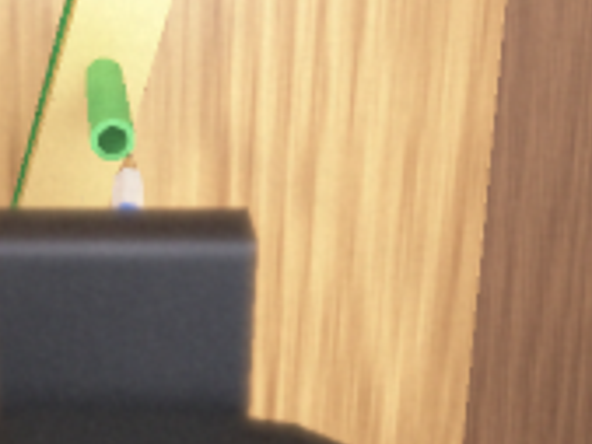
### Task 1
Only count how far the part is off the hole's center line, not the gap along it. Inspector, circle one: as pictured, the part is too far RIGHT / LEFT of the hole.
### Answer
Right
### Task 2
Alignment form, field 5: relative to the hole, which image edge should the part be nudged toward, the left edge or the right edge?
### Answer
Left edge
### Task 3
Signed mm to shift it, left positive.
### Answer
4 mm
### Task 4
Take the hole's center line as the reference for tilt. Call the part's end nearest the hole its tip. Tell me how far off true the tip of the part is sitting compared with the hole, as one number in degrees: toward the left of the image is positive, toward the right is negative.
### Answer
-4.9°
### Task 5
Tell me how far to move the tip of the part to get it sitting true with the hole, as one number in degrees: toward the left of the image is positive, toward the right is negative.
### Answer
4.9°
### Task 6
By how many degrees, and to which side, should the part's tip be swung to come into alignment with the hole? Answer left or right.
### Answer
4.9 degrees, left
